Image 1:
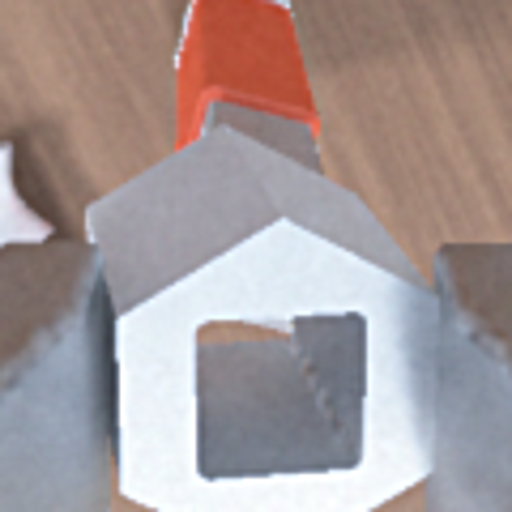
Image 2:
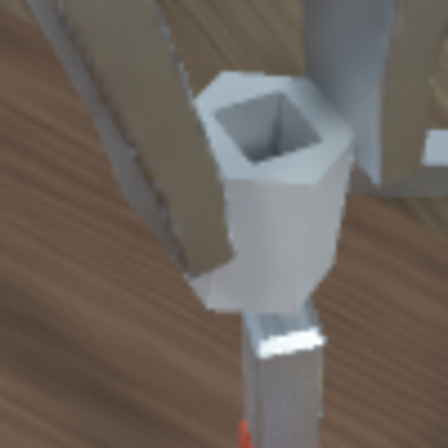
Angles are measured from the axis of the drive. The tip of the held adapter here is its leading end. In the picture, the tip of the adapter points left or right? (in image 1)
left

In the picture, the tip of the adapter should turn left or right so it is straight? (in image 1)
right

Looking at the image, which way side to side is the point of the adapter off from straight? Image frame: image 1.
Left

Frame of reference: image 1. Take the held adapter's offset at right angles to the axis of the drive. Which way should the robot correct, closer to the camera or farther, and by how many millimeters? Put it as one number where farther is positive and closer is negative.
+5 mm

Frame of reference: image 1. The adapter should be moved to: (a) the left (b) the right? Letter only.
b

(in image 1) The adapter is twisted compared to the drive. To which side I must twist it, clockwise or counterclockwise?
Clockwise

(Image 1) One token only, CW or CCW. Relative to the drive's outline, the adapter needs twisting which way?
CW

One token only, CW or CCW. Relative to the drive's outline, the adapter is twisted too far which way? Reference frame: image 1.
CCW
